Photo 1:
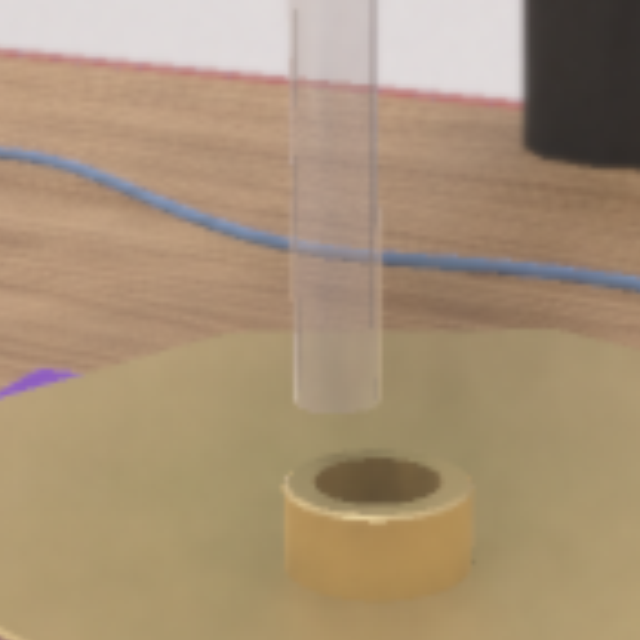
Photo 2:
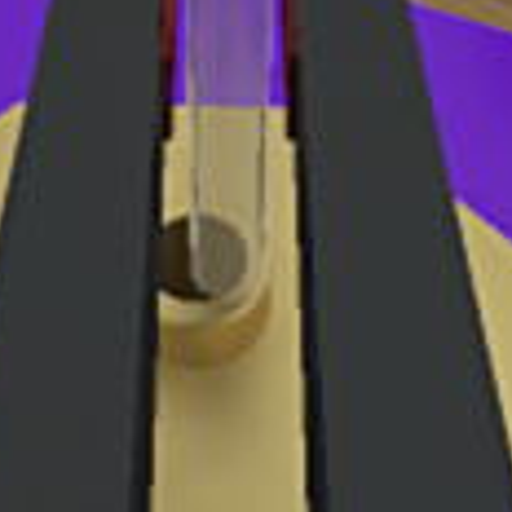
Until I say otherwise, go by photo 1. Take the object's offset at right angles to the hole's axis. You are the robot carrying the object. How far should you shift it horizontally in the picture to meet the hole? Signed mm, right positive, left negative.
+4 mm

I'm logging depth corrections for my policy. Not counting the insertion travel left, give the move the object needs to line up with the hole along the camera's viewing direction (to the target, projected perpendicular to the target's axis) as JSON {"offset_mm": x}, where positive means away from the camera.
{"offset_mm": -5}

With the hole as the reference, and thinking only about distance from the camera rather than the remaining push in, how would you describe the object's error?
Further from the camera than the target
